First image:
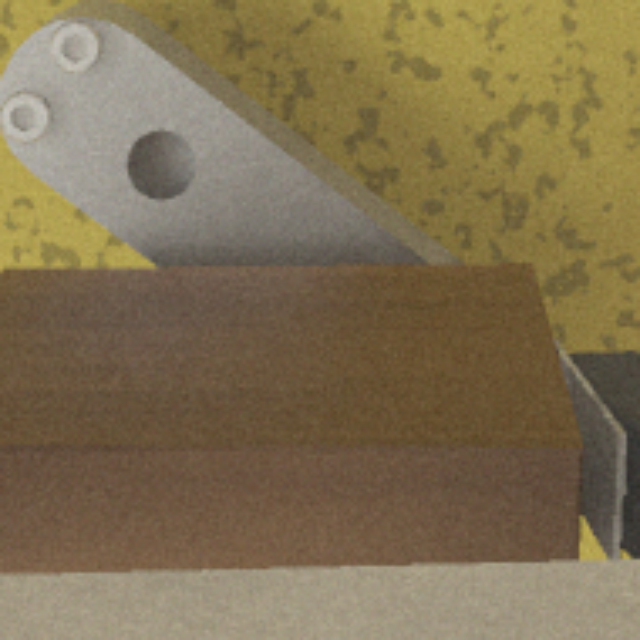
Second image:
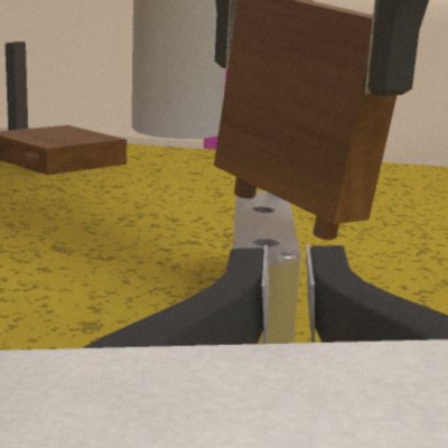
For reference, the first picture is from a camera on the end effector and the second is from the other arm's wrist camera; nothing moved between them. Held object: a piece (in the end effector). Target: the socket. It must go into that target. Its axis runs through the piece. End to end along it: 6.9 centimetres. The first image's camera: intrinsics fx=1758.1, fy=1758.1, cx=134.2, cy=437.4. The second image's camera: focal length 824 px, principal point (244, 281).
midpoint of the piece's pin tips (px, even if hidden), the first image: (268, 311)
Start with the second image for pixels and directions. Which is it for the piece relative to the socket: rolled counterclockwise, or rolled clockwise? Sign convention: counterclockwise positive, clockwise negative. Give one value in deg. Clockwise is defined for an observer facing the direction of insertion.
39
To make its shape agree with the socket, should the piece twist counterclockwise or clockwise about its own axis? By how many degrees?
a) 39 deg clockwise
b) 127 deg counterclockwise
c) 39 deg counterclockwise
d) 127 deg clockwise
a
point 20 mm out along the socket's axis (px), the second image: (268, 167)
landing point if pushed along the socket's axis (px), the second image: (281, 225)
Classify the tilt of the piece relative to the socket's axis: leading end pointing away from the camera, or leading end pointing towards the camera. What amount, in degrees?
2 deg away
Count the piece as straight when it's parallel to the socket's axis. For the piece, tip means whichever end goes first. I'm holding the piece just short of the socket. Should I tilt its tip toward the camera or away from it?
Toward the camera.
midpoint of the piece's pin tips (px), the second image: (282, 215)
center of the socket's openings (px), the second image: (264, 225)
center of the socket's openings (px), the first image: (295, 267)
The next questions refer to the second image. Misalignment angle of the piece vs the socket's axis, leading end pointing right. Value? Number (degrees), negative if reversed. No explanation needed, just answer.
-6
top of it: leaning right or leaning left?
right
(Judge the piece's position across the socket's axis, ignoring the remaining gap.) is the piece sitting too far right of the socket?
yes
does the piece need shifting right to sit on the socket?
no
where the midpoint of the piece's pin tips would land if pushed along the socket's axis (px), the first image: (267, 304)
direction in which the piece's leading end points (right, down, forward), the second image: [-0.16, 0.91, 0.37]
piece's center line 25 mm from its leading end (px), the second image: (295, 143)
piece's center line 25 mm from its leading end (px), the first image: (253, 374)
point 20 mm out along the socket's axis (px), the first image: (303, 303)
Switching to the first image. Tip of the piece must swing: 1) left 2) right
1
